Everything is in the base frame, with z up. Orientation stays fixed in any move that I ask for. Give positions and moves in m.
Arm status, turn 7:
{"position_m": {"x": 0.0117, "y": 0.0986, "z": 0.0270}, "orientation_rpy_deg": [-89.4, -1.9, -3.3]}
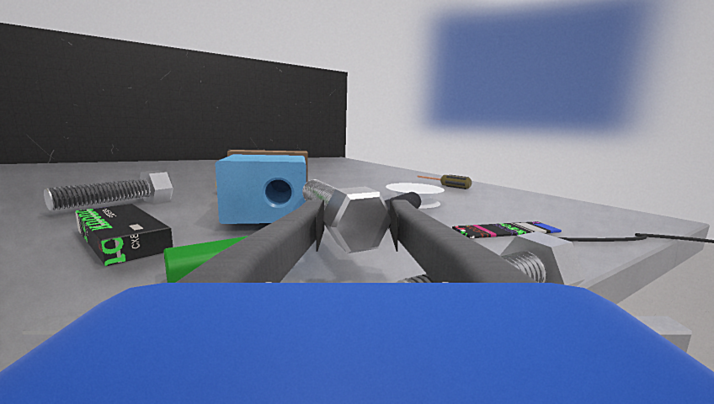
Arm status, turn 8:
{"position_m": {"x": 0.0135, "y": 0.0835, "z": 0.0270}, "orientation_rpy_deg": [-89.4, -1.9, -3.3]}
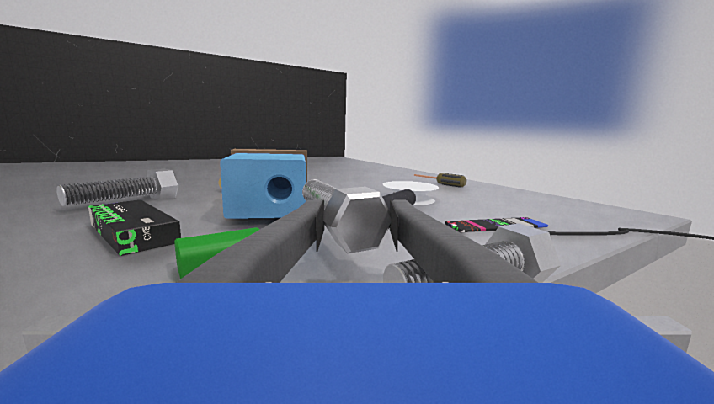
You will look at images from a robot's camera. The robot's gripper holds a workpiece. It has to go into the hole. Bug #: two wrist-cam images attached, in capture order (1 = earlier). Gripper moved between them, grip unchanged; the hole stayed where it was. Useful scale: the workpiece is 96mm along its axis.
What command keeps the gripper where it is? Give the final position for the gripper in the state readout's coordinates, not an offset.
{"x": 0.0135, "y": 0.0835, "z": 0.0270}
